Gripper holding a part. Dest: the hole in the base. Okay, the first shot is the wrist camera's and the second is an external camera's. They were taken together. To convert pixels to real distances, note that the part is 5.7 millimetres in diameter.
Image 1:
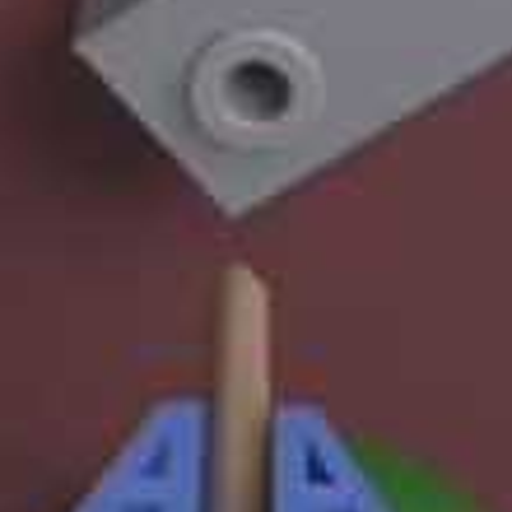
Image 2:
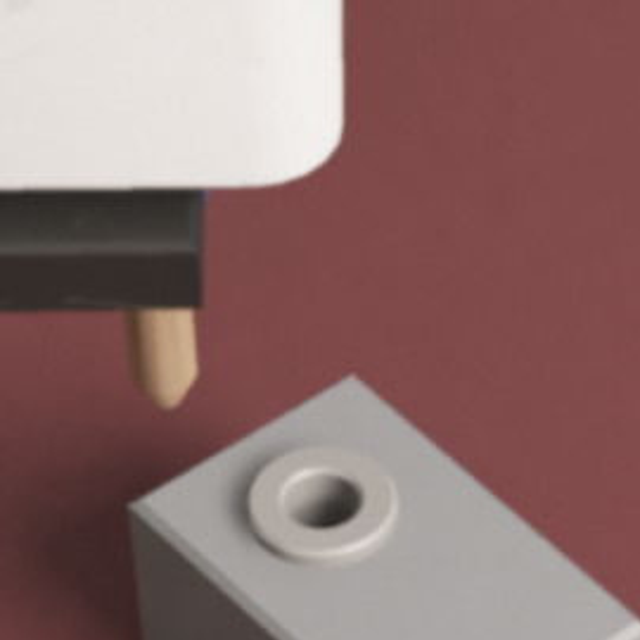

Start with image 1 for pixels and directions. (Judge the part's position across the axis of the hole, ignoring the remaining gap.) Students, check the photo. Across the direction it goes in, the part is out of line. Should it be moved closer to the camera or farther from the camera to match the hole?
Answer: Closer

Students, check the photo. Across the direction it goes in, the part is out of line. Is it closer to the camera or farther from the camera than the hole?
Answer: Farther

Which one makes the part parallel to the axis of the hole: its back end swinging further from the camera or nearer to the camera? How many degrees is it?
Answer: 0°
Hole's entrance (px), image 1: (254, 95)
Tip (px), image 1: (237, 275)
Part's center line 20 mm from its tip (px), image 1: (235, 419)
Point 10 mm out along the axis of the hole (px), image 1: (252, 151)
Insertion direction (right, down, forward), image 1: [-0.02, -0.64, 0.77]
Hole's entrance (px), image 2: (321, 498)
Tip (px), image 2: (165, 397)
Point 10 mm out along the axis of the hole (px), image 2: (317, 419)
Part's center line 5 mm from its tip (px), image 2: (161, 357)
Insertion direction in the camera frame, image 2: [-0.11, 0.65, 0.76]
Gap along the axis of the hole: 12 mm
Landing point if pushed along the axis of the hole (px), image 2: (174, 493)
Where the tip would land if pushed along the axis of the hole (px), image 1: (240, 203)
